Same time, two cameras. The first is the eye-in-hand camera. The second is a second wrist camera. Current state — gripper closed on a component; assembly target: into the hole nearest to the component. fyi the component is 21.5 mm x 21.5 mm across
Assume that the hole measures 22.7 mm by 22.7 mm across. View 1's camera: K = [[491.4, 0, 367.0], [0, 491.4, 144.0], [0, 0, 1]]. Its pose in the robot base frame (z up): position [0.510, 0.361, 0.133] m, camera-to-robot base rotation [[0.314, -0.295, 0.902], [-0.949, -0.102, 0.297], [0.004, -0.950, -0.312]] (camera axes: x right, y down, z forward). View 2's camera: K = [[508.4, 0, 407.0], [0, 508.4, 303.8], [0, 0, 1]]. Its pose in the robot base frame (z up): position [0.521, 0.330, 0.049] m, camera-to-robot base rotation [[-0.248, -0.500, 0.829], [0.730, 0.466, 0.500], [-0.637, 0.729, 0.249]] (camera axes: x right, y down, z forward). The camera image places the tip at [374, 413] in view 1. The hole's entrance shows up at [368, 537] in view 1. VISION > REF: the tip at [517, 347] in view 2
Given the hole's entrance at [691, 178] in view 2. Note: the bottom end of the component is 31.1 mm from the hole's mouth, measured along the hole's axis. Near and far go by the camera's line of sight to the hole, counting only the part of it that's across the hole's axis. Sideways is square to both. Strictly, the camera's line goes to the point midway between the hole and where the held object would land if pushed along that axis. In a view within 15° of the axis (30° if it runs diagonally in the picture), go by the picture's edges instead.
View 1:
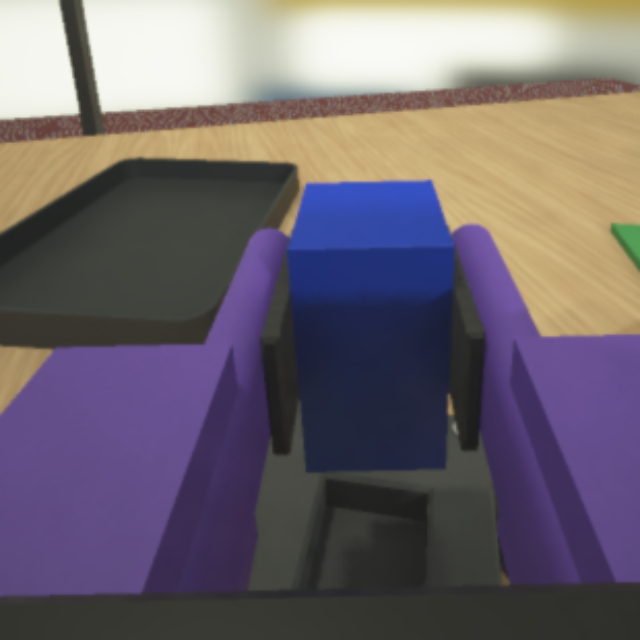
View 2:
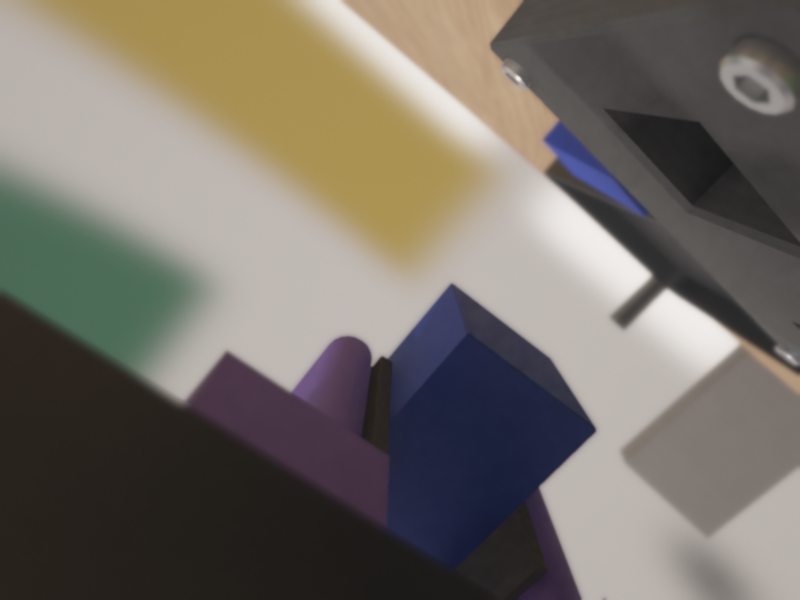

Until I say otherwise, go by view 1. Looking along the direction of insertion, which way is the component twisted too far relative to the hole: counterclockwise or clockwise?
counterclockwise
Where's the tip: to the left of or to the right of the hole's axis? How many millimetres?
Right, 1.0 mm
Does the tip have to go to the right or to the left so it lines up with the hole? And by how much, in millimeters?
Left, 1.0 mm
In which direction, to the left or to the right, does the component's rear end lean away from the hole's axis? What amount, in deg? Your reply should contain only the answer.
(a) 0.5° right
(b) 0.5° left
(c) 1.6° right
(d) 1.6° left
d
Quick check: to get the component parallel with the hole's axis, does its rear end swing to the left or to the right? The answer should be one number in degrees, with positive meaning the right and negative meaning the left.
1.6
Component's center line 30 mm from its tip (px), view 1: [371, 264]
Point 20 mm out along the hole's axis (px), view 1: [368, 460]
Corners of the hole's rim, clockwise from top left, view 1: [324, 474], [428, 490], [424, 619], [295, 595]
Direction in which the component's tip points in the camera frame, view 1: [0.02, 0.95, 0.32]
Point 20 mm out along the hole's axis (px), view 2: [578, 293]
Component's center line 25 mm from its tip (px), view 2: [408, 465]
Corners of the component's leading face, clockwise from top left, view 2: [451, 281], [551, 358], [598, 430], [468, 332]
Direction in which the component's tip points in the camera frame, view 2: [0.62, -0.75, -0.25]
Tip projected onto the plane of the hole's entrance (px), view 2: [687, 173]
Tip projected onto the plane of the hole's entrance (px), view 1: [373, 538]
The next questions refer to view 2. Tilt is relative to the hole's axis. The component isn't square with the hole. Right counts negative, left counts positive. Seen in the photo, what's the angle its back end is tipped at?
-1.6°
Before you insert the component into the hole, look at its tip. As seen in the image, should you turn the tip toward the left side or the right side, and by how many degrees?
The right side, 1.6 degrees
